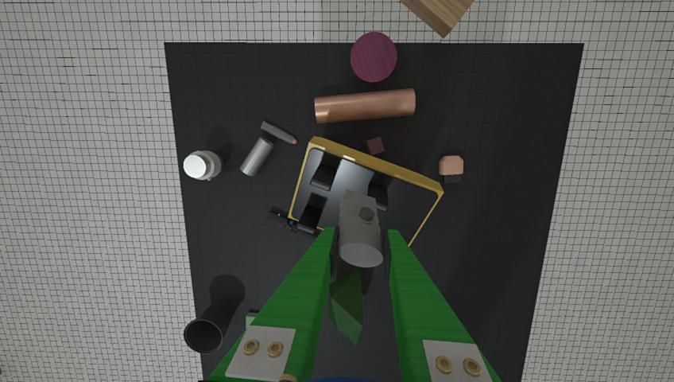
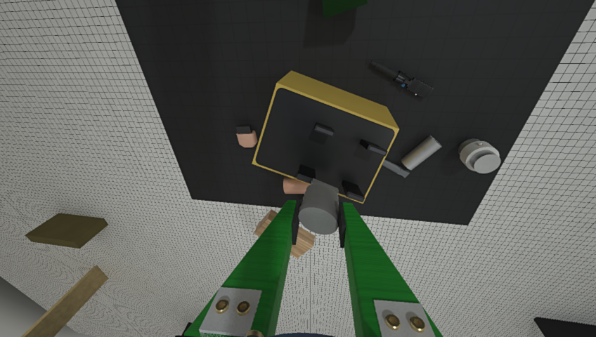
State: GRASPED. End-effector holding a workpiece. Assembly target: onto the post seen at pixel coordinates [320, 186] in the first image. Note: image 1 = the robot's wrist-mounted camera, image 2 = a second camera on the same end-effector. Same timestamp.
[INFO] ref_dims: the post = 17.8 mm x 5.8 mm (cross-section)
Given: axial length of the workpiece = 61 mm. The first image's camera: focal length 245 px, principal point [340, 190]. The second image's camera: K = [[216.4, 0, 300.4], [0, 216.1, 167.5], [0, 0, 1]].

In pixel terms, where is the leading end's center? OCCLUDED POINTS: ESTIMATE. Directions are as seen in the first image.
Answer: [358, 200]
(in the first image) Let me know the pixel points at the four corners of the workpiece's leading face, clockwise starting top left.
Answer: [346, 188], [375, 198], [369, 211], [340, 202]
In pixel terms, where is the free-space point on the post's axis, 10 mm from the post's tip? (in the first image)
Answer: [317, 191]
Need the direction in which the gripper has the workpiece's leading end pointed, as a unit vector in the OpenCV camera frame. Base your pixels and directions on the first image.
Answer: [0.04, -0.49, 0.87]
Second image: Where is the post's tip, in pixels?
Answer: [355, 197]
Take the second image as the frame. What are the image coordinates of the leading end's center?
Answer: [323, 189]
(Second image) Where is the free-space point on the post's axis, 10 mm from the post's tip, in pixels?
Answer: [357, 202]
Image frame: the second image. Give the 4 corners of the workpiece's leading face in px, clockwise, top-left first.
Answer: [313, 177], [338, 188], [332, 200], [307, 190]
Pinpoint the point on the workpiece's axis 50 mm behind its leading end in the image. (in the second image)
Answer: [319, 213]
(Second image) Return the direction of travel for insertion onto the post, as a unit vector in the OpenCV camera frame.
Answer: [0.06, -0.27, 0.96]
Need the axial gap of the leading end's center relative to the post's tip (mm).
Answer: 3.9 mm
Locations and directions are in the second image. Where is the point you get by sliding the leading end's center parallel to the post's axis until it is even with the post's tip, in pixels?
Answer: [322, 187]
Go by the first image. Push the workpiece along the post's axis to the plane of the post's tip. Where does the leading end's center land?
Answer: [358, 197]
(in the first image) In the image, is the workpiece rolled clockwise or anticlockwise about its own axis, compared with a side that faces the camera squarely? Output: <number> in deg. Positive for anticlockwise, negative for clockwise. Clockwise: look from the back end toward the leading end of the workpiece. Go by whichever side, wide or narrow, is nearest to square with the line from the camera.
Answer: -24
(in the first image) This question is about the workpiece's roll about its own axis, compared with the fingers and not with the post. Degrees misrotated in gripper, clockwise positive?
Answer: +20°
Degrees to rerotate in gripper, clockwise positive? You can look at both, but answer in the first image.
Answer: -20°
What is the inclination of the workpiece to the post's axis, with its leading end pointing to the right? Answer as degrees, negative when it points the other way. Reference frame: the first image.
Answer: -6
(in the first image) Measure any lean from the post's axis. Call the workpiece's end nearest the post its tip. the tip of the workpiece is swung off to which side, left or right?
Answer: left
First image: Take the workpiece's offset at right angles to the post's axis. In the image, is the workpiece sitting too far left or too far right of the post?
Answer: Right
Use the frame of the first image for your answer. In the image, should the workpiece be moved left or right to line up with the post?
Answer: Left
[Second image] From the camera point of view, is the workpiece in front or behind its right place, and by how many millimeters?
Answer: In front, 18.4 mm
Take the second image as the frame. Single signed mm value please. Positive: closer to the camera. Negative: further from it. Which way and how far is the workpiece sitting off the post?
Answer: 18.4
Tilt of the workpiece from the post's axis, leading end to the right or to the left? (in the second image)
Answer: right
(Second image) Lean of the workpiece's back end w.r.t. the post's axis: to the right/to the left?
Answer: left
